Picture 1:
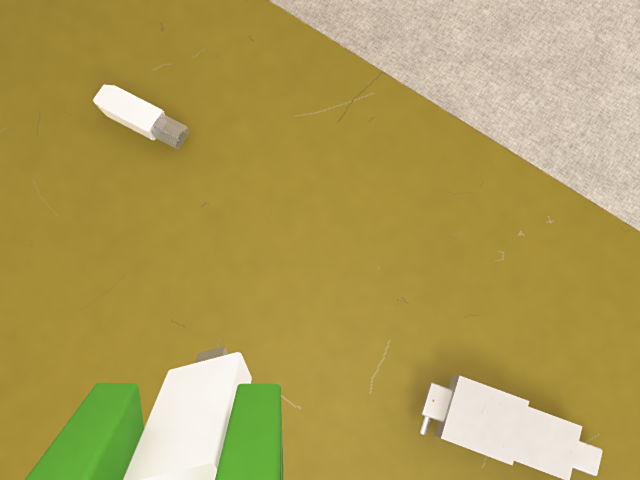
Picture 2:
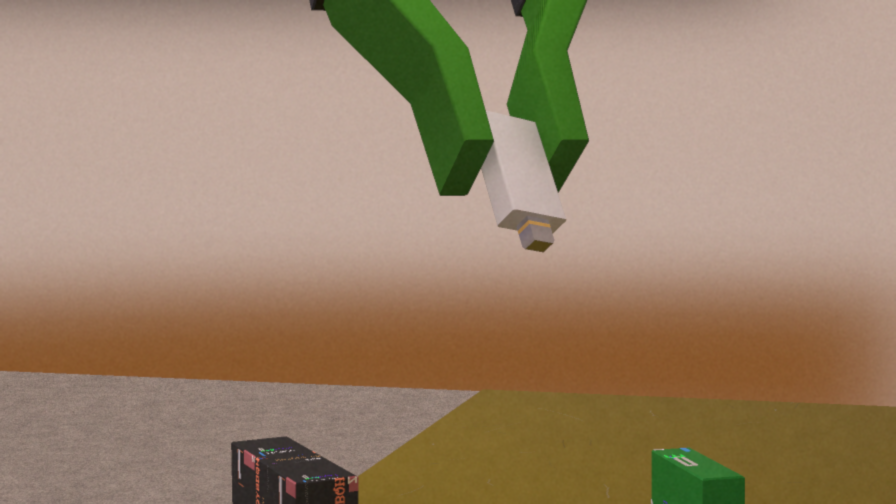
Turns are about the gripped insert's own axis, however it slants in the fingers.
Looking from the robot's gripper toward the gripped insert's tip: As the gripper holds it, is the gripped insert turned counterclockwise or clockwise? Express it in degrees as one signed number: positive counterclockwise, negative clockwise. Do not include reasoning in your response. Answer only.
17
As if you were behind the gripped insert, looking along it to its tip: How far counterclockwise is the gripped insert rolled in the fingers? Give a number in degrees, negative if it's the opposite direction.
17
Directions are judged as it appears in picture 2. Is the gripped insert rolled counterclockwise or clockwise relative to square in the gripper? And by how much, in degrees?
Clockwise, 17°
